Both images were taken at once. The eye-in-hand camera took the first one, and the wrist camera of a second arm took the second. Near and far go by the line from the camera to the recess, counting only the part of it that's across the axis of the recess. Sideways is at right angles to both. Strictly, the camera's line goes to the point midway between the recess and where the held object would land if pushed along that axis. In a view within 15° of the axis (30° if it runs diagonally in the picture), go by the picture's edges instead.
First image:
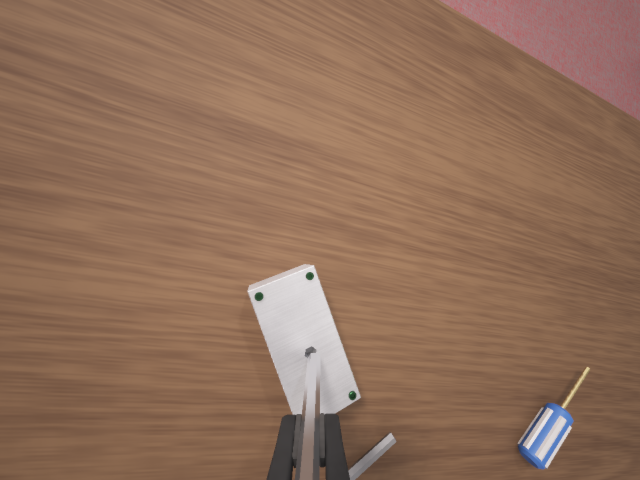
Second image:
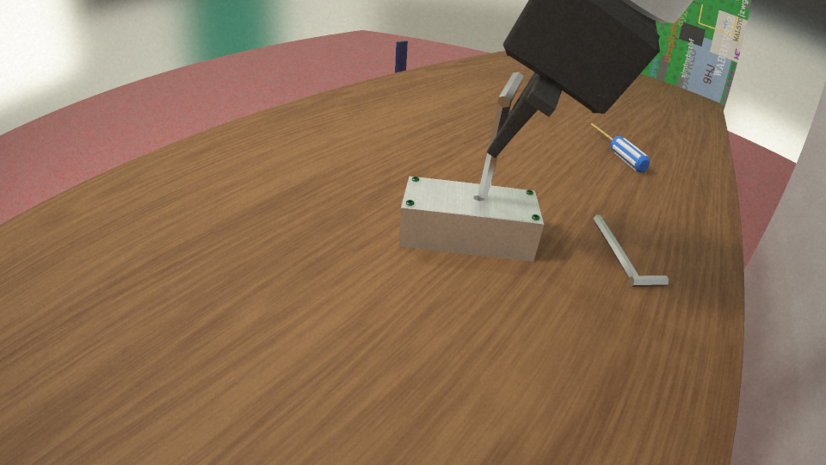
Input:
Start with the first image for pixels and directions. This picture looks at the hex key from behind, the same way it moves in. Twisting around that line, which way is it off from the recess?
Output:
Clockwise.
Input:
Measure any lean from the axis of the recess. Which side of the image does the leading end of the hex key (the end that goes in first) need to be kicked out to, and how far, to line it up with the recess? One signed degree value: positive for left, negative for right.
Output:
17°
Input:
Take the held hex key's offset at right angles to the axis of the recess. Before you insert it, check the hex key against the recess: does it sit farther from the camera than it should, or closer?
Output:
Farther
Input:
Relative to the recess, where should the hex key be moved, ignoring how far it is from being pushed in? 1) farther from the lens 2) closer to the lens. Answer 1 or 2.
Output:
2
